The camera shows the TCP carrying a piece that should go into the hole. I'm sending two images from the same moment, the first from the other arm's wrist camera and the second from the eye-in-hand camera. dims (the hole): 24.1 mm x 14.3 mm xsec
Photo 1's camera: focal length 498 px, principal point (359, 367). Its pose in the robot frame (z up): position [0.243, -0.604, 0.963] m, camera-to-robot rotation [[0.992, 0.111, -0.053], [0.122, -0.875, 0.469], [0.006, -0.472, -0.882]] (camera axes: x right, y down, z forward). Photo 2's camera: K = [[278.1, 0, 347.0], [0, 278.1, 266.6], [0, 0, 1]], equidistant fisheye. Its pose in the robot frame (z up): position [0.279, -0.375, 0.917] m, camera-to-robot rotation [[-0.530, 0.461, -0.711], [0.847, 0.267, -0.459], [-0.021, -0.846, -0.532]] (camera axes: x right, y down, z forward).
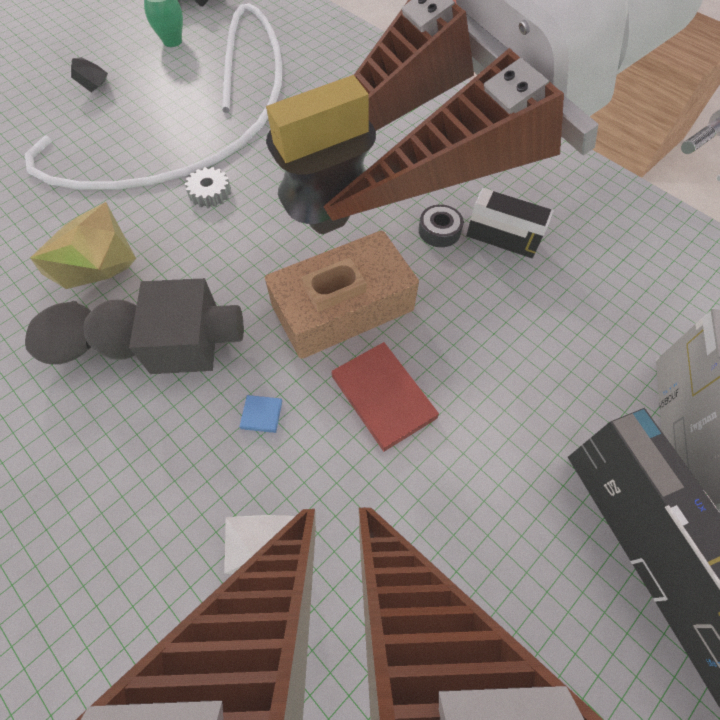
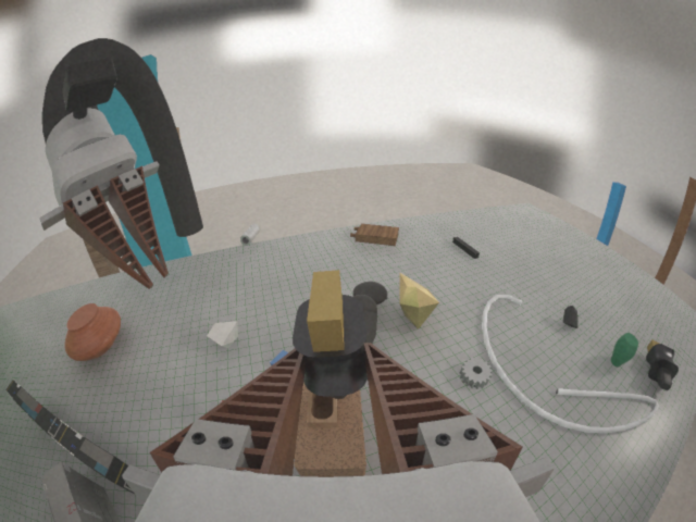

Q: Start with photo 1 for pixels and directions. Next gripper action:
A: Tilt the piece's tail end 3° away from the camera, pivoting on its leading end. Move the piece 13.3 mm towards the camera. Then guide it straight in.
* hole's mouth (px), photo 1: (333, 279)
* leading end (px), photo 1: (330, 224)
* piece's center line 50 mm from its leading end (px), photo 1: (321, 139)
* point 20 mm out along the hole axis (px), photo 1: (332, 254)
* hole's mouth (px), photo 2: (322, 403)
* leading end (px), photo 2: (339, 388)
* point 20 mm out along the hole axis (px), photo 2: (319, 387)
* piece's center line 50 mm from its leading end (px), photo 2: (329, 324)
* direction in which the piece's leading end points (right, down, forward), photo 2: [0.07, 0.87, 0.49]
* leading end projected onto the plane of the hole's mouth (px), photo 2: (341, 409)
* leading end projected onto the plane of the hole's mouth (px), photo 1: (332, 260)
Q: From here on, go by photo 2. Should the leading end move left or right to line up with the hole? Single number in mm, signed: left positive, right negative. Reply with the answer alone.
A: +11.6
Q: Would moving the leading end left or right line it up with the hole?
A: left
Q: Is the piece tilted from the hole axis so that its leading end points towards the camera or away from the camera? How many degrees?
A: towards, 3°
